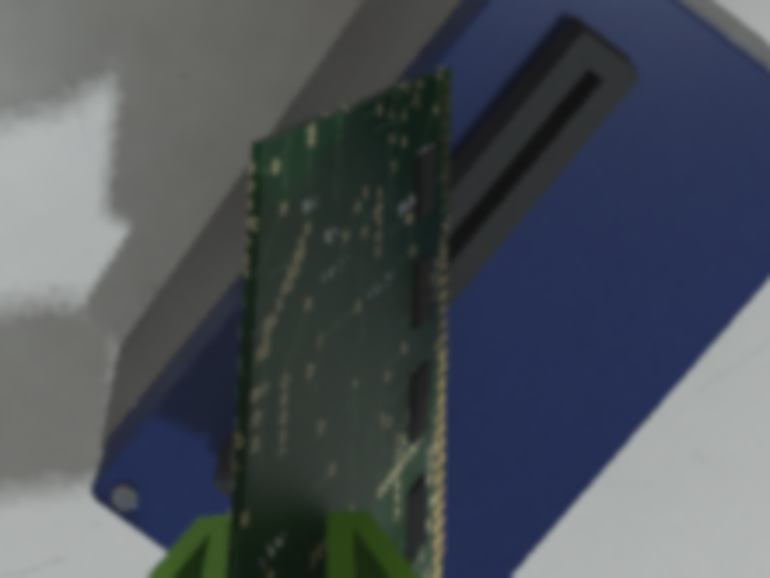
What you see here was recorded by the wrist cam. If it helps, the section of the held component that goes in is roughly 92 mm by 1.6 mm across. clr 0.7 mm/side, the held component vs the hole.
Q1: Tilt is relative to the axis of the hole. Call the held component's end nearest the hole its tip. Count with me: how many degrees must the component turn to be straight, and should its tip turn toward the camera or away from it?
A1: 19 degrees, toward the camera.
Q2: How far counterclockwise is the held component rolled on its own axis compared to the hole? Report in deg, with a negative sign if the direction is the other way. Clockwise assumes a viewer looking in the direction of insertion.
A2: 39
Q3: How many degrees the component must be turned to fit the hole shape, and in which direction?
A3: 39° clockwise
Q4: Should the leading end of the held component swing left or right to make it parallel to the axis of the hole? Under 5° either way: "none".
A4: left
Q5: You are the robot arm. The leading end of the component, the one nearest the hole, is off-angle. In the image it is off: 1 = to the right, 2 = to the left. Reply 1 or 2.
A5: 1
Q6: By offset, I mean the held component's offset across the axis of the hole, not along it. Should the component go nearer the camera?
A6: Yes
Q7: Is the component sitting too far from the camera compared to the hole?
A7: Yes
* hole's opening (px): [421, 284]
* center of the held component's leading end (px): [440, 391]
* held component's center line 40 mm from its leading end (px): [320, 548]
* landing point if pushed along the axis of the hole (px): [431, 300]
